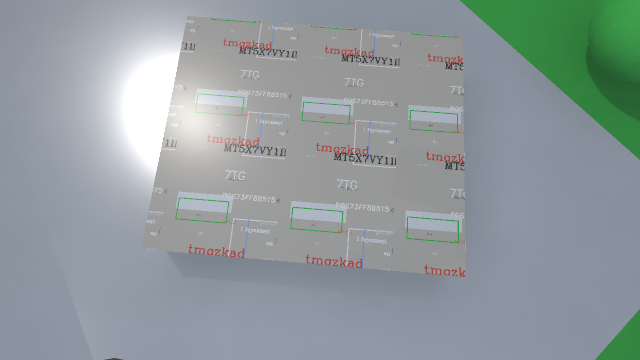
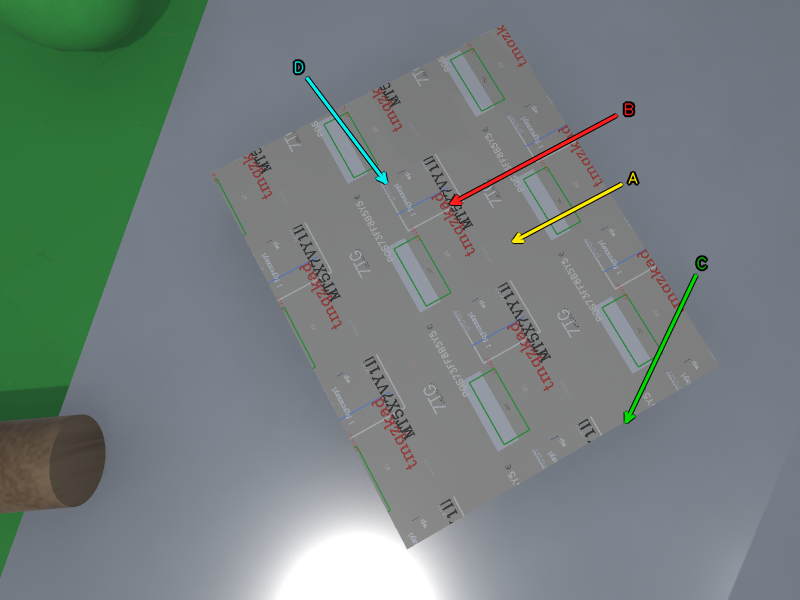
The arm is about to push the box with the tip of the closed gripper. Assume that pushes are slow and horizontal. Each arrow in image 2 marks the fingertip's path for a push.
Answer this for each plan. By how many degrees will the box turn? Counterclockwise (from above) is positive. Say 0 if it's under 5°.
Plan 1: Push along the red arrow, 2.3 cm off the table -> 13
